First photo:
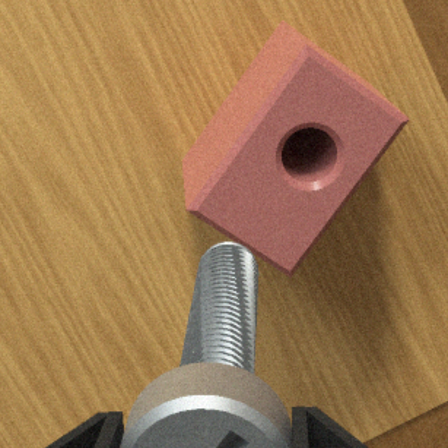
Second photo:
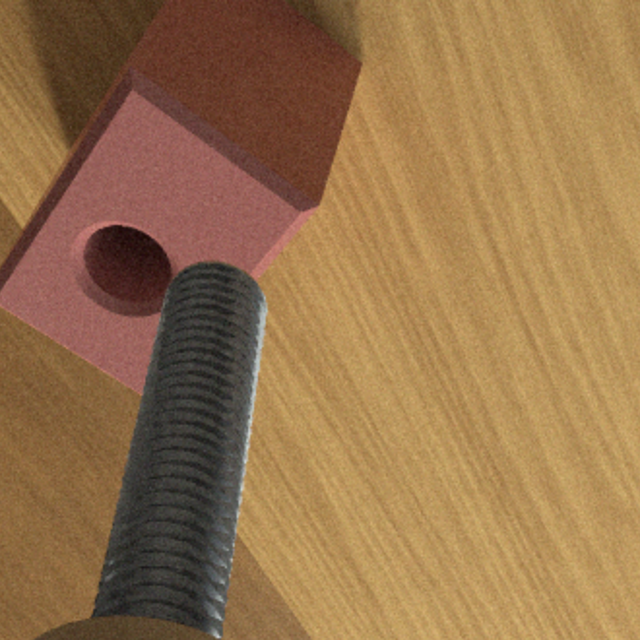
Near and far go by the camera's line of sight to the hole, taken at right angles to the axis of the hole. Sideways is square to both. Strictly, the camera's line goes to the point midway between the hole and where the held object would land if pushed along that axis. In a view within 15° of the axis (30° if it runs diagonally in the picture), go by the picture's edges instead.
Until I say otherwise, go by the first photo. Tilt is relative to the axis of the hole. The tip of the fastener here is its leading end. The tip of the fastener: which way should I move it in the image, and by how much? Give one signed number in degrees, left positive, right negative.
6°
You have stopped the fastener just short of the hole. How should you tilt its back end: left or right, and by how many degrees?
Right, 6°
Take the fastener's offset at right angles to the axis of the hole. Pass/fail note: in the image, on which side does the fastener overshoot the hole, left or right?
Left
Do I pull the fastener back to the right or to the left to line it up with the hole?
right
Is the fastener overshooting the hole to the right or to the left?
left
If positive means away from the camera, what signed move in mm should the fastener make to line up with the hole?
-7.8 mm
